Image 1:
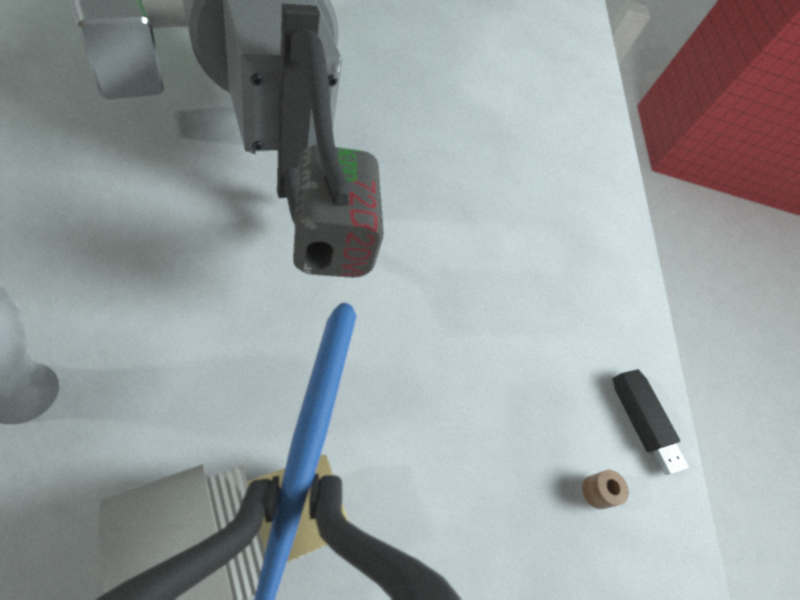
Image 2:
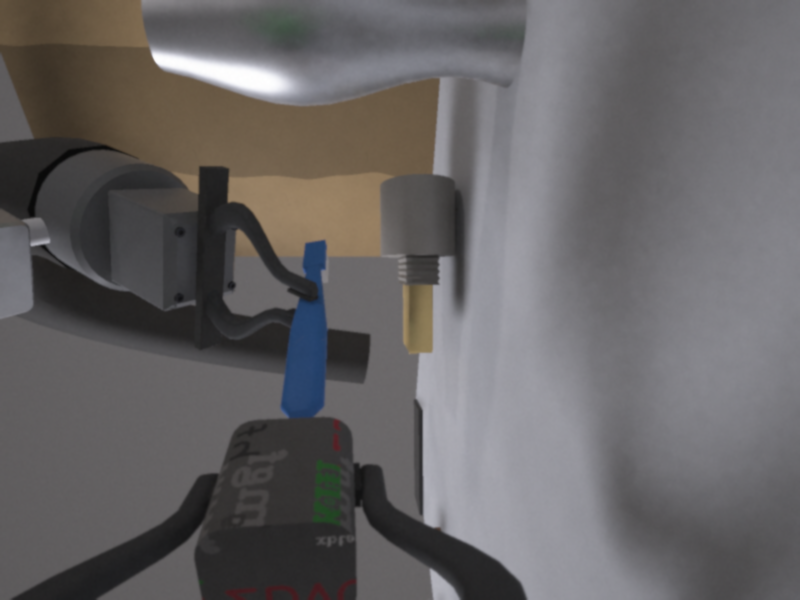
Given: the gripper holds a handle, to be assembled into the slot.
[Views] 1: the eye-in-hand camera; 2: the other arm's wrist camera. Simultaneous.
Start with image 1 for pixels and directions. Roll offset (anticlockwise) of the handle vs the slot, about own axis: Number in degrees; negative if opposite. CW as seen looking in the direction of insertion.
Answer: -11

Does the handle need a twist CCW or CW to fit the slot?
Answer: It needs an 11° twist CCW.

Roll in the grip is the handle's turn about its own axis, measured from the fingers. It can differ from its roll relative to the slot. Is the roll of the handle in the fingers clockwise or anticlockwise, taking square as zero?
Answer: clockwise

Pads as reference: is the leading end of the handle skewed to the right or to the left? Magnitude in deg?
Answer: right, 14°

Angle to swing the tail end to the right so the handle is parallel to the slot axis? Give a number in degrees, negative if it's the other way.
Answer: +14

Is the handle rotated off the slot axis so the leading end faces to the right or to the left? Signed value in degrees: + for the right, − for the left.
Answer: +14

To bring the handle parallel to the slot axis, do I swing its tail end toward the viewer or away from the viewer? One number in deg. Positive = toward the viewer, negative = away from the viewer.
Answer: -1

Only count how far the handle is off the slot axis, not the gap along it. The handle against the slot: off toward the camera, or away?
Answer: toward the camera

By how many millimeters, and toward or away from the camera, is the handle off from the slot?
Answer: 1.9 mm toward the camera.
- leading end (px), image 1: (344, 309)
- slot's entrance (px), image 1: (319, 255)
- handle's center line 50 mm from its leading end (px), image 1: (305, 450)
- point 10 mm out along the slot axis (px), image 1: (318, 277)
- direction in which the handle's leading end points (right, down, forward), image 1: [0.16, -0.80, 0.57]
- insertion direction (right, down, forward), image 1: [-0.08, -0.84, 0.54]
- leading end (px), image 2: (301, 414)
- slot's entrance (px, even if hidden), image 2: (303, 441)
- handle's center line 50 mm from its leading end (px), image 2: (309, 323)
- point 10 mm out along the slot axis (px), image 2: (306, 420)
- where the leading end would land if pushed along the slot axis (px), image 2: (295, 465)
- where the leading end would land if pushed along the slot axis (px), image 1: (343, 253)

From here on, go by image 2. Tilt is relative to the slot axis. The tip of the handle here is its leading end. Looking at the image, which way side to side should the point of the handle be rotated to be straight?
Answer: Left
